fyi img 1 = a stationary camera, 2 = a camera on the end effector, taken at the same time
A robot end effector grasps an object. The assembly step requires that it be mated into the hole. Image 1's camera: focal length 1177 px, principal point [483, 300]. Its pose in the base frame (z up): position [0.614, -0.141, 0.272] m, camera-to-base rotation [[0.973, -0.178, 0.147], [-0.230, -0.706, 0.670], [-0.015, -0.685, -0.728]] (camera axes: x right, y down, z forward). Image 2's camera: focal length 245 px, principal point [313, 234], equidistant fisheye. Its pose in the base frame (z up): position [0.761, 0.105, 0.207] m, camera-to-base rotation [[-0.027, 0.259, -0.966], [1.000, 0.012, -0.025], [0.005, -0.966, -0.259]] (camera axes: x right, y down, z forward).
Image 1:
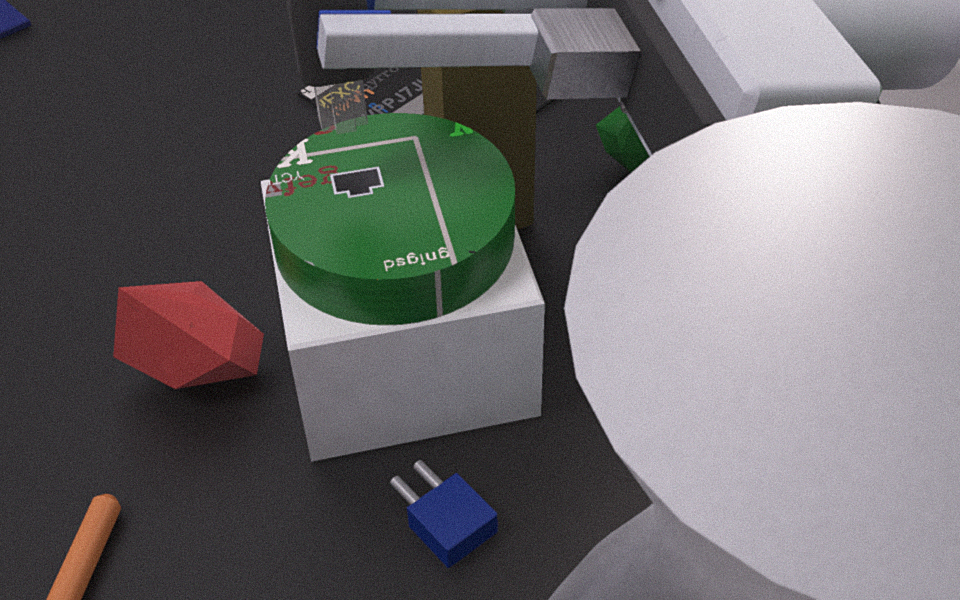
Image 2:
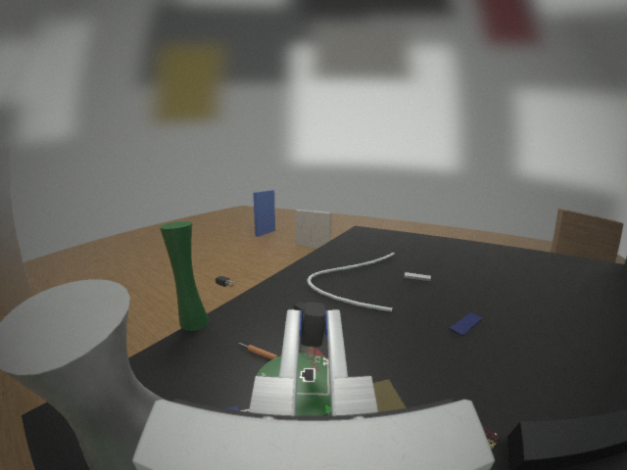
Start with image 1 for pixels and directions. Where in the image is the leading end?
[343, 121]

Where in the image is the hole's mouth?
[356, 180]

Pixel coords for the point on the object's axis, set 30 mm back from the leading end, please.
[328, 14]

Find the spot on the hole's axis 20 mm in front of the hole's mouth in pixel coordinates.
[349, 120]

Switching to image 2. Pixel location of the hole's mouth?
[309, 374]

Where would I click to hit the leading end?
[309, 354]

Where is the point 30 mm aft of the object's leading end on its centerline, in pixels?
[313, 320]

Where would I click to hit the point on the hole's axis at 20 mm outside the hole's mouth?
[309, 356]

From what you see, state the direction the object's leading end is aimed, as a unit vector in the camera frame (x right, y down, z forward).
[-0.10, 0.96, 0.26]

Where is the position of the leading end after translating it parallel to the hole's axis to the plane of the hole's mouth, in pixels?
[309, 373]

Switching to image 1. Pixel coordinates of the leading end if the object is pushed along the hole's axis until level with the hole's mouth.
[350, 181]

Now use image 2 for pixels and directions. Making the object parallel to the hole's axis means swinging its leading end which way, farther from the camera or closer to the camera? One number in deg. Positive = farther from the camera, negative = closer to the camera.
0

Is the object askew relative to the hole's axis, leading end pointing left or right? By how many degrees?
left, 5°

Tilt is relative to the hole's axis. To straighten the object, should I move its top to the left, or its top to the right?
Top to the left

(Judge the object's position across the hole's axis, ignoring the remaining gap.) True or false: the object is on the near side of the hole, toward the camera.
False

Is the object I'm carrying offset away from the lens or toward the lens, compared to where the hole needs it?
It's offset away from the lens.

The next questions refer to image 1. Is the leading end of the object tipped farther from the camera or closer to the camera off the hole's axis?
closer

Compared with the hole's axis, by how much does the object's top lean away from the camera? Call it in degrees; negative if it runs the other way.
+5
